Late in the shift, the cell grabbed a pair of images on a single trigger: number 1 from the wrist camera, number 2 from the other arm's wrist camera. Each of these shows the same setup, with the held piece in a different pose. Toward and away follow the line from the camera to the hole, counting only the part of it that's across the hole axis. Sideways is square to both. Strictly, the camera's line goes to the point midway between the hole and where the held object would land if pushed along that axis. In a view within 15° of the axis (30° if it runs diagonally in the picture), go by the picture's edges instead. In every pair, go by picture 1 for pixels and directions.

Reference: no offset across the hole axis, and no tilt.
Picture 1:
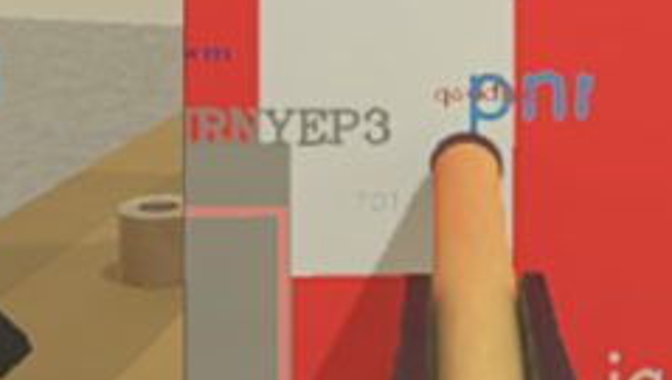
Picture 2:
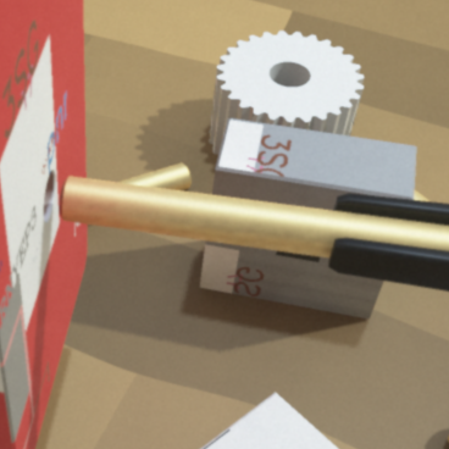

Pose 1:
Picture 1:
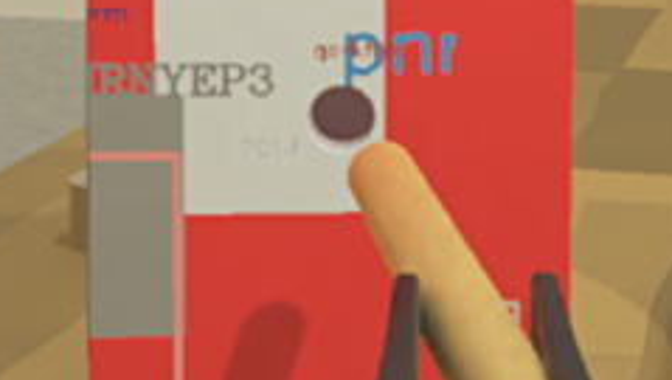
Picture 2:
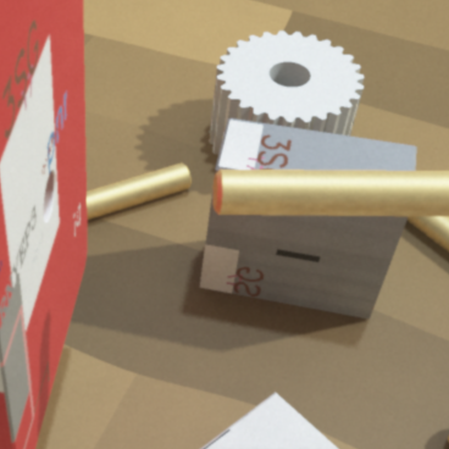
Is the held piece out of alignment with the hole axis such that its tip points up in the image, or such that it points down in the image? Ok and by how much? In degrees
1° up
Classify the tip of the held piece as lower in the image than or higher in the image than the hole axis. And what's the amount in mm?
0 mm

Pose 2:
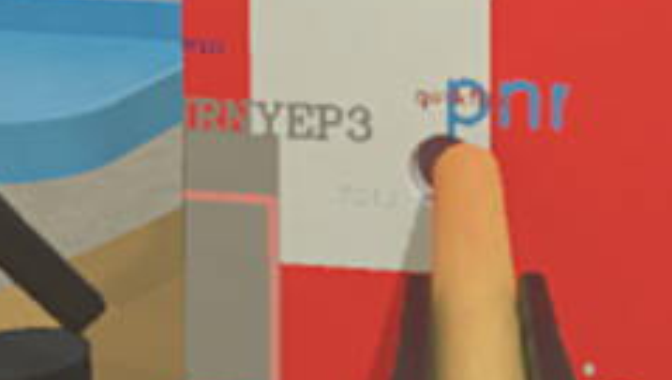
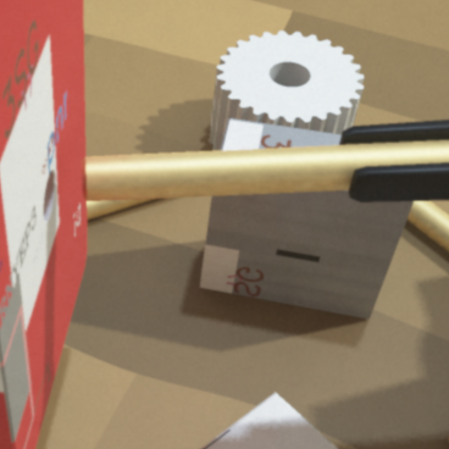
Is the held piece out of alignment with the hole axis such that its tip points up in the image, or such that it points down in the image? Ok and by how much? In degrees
1° down
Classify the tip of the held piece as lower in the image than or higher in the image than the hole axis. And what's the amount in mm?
1 mm higher

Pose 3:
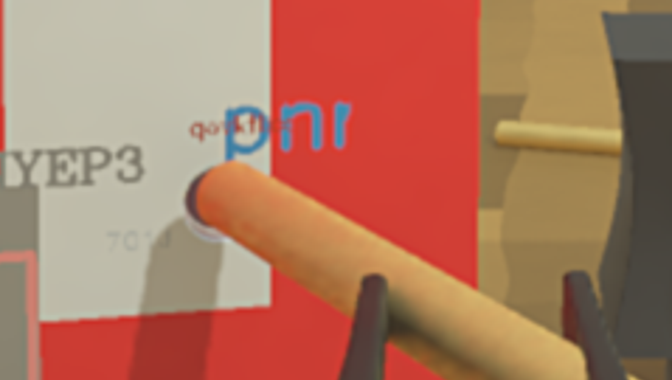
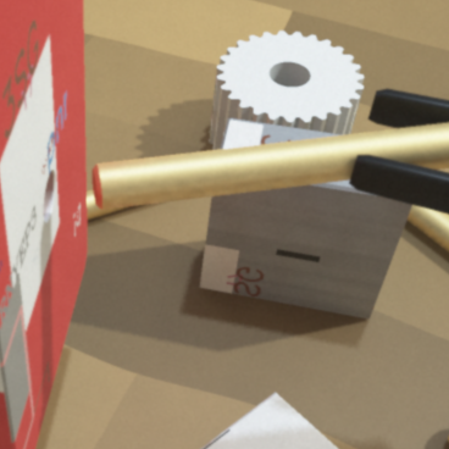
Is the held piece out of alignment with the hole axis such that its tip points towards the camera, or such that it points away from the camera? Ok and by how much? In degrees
3° towards
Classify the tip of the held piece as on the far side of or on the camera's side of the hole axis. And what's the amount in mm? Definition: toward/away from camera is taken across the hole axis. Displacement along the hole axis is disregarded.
3 mm to the camera's side

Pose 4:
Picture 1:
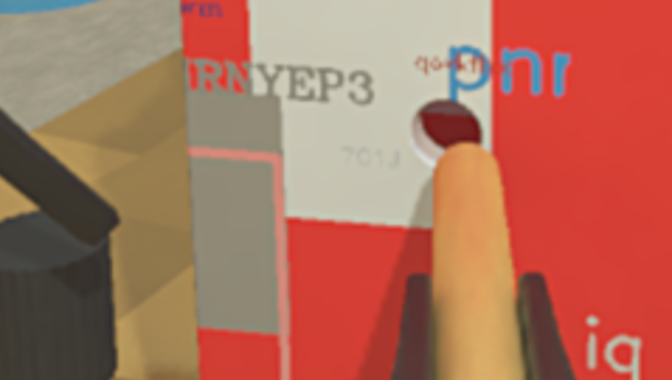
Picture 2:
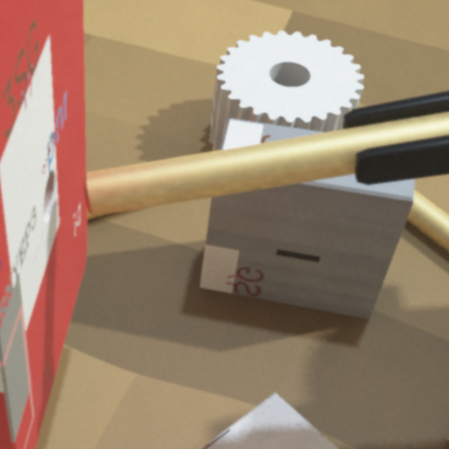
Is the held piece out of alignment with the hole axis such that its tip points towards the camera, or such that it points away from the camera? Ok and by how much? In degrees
15° away
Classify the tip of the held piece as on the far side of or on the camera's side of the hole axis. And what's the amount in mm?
0 mm

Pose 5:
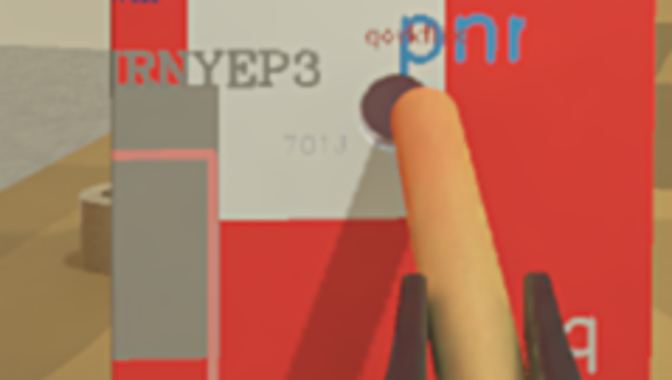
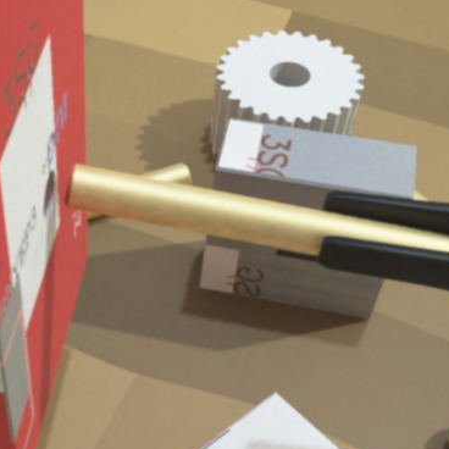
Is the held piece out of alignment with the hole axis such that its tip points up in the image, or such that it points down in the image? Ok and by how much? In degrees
10° up
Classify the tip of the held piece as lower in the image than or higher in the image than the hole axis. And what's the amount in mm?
0 mm
